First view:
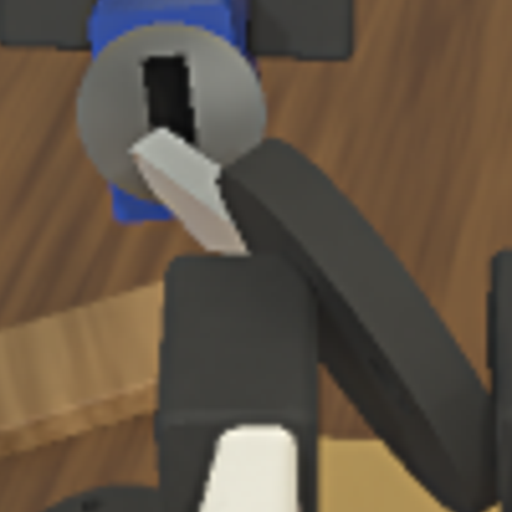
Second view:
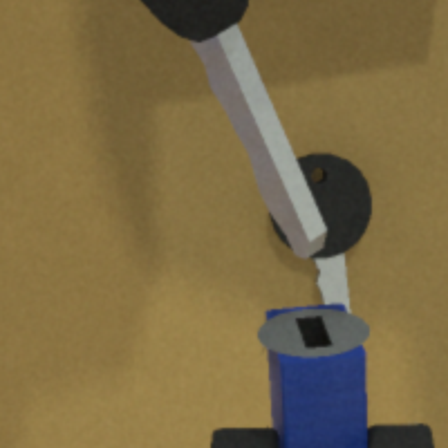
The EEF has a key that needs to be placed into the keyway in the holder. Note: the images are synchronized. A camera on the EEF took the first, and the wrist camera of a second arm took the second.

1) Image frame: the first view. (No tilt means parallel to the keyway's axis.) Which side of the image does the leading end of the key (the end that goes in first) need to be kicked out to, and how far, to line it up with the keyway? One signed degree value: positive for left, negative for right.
-19°
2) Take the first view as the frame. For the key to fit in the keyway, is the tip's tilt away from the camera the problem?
Yes
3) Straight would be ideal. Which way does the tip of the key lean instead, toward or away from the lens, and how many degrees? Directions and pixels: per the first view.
Away from the lens, 7°
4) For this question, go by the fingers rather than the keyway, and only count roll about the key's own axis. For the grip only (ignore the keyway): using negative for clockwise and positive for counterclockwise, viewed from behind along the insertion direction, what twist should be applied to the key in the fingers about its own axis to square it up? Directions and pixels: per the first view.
-30°
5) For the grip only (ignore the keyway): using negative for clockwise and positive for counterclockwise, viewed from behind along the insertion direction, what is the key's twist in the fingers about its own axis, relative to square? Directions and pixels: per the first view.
30°
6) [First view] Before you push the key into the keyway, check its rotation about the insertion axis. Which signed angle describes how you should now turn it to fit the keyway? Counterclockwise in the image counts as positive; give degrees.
-25°
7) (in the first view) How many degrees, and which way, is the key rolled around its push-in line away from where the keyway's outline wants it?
25° counterclockwise.
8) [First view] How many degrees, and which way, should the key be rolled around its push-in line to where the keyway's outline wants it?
25° clockwise.
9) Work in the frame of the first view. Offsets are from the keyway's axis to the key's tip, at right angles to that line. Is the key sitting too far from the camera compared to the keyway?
Yes
